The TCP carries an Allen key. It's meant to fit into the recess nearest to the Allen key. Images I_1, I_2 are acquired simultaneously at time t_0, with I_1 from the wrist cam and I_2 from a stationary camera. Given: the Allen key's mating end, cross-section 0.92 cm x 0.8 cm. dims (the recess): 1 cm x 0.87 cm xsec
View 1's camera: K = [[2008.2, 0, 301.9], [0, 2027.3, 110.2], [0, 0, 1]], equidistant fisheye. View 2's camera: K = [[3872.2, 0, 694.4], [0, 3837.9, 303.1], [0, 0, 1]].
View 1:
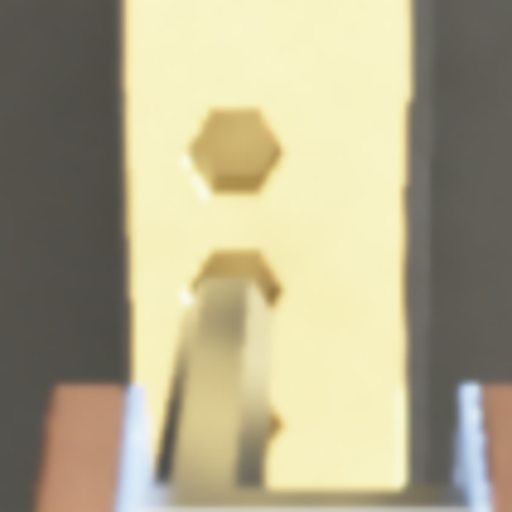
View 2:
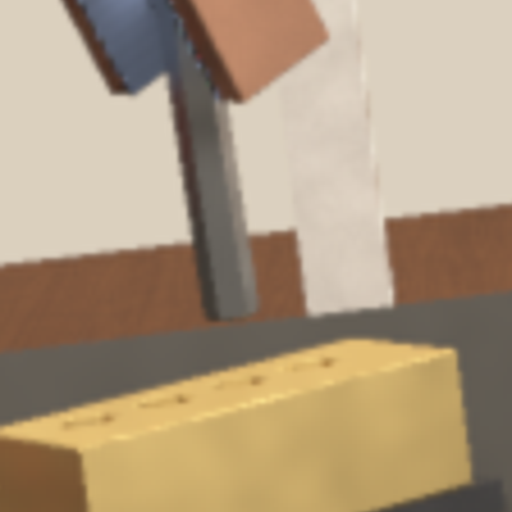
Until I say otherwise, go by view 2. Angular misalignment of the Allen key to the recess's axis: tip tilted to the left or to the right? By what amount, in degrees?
1.1 degrees right
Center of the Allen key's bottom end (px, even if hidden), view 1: (227,315)
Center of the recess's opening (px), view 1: (233,293)
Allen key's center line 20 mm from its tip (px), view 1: (219,384)
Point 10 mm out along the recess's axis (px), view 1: (228,320)
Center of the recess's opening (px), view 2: (236,382)
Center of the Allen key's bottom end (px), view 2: (232,316)
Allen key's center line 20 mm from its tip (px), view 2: (213,199)
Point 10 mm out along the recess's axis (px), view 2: (228,323)
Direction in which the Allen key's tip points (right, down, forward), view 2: [0.12, 0.97, 0.21]
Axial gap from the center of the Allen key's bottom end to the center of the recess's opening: 11.0 mm
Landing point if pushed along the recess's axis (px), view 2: (240,380)
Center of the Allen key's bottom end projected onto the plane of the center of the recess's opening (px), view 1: (233,286)

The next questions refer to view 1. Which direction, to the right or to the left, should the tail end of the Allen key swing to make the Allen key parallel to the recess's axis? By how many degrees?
1.5 degrees left
